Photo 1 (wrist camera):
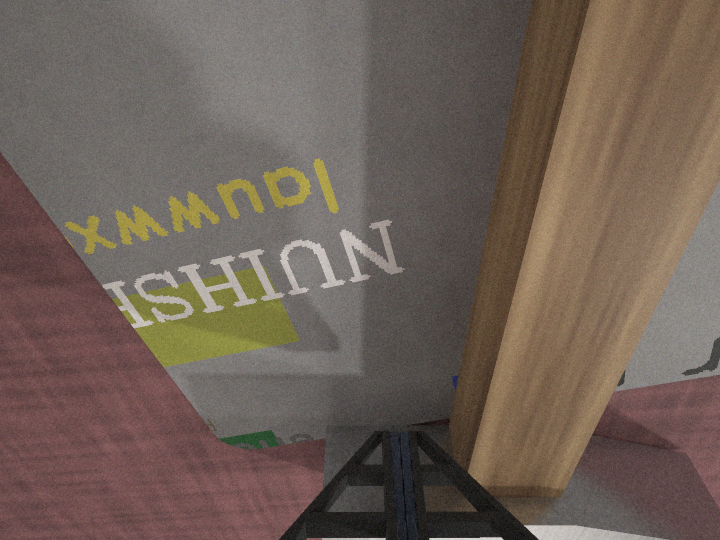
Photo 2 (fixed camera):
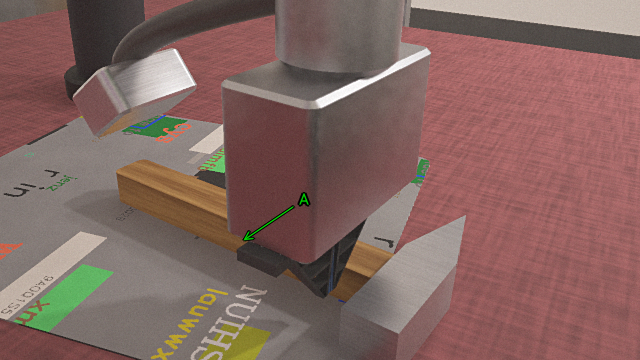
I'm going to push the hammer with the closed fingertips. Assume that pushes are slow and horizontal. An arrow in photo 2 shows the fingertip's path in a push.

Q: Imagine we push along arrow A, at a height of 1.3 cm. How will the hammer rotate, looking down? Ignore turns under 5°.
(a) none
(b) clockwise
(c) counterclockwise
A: c

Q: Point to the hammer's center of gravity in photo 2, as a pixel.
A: [390, 285]
